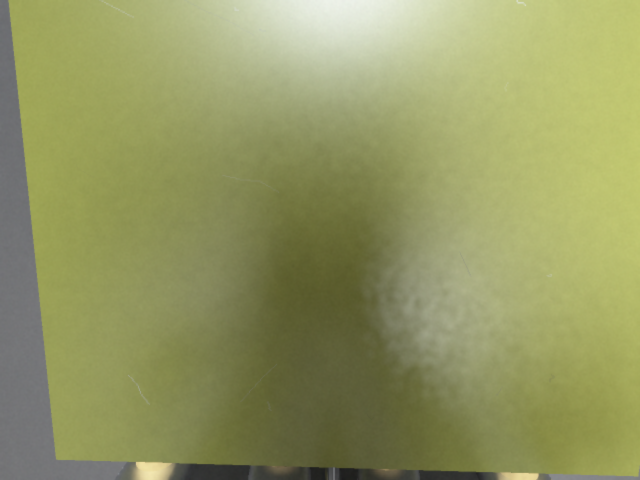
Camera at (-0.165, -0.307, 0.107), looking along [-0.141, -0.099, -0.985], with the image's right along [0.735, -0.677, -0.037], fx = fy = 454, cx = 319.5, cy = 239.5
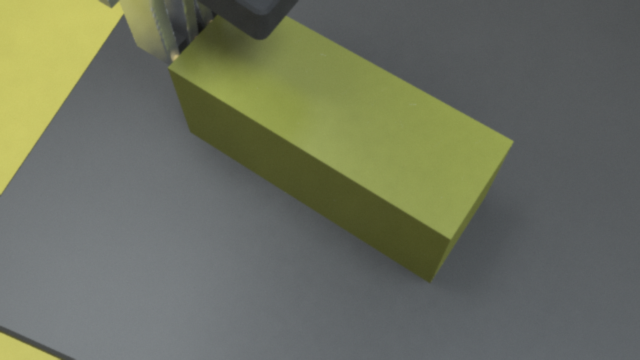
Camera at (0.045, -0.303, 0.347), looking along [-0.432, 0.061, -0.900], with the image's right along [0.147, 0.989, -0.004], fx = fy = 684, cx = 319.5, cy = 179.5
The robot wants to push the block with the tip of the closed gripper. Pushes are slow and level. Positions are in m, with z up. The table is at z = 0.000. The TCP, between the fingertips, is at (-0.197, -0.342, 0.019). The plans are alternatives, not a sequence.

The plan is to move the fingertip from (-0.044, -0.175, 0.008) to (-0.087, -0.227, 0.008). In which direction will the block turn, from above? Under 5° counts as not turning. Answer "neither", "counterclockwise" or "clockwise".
neither

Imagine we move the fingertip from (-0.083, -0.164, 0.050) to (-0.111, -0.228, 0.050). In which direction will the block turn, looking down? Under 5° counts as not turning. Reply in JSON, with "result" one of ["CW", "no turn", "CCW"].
{"result": "no turn"}

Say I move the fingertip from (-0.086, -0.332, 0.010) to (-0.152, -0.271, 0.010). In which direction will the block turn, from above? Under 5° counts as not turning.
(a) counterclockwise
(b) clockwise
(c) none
b
